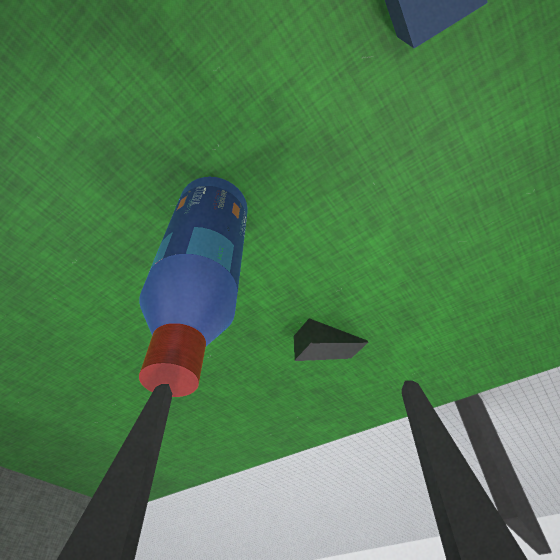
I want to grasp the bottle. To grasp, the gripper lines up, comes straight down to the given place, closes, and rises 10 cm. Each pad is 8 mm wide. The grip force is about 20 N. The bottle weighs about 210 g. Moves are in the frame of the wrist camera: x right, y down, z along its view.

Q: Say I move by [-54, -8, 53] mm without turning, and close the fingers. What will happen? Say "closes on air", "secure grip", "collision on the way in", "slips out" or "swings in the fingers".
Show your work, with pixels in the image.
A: Open fingertips: [95, 342] and [262, 339]
Their height above the table: 140 mm
Way in: clear.
The fingers overlap it by 21 mm from their tips.
Width at the pads: 27 mm
Once gripped, the pads press on it head-on.
Weight: about 210 g
Center of mass: [200, 260], 4 mm horizontally from the middle of where it's gripped
The pads can hold that.
Answer: secure grip

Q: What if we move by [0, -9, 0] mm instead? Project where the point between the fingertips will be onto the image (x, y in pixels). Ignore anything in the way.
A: [286, 361]

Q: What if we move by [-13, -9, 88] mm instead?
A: [263, 331]

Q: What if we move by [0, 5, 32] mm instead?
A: [285, 379]

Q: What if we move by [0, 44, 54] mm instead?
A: [284, 441]

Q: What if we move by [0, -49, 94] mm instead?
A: [283, 265]

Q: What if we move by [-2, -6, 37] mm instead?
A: [281, 351]

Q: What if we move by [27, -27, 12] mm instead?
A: [351, 312]
